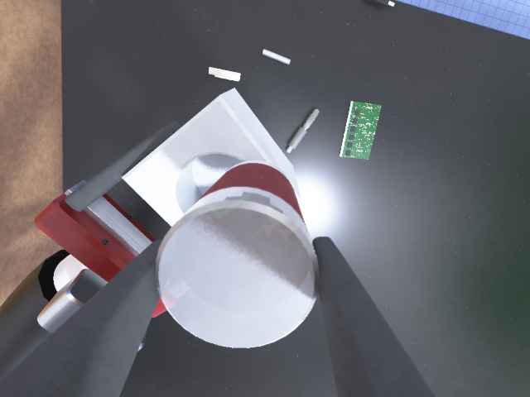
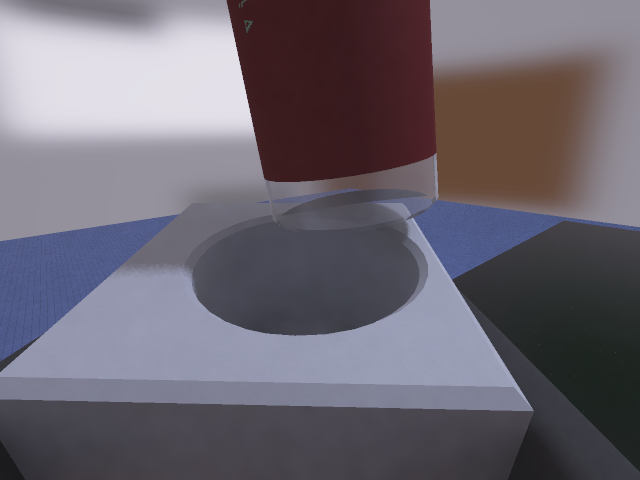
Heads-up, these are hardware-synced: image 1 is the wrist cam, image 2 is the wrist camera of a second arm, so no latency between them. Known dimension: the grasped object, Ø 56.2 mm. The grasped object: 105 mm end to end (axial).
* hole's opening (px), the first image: (218, 197)
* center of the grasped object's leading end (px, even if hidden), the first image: (255, 199)
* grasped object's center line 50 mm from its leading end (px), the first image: (249, 224)
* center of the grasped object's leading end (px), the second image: (353, 207)
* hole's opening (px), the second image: (306, 253)
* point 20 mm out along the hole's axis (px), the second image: (304, 188)
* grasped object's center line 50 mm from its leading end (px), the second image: (332, 48)
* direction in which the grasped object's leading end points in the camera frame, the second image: [0.16, 0.94, 0.31]
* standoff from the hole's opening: 0.6 cm
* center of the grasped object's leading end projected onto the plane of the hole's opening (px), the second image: (352, 223)
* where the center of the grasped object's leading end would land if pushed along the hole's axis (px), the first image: (255, 195)
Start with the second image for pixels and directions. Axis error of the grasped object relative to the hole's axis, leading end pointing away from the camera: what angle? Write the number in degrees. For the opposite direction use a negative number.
-6
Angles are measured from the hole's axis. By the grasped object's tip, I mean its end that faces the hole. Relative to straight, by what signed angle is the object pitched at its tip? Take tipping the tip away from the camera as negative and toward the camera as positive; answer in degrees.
+6°
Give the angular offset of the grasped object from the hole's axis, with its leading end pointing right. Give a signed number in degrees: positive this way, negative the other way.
+9
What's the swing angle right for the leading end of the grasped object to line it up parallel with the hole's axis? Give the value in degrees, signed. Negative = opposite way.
-9
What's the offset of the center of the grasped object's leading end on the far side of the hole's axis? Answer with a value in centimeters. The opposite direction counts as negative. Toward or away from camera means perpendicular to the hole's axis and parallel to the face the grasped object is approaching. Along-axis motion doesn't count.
+2.3
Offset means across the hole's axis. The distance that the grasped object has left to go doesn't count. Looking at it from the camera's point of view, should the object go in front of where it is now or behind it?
front
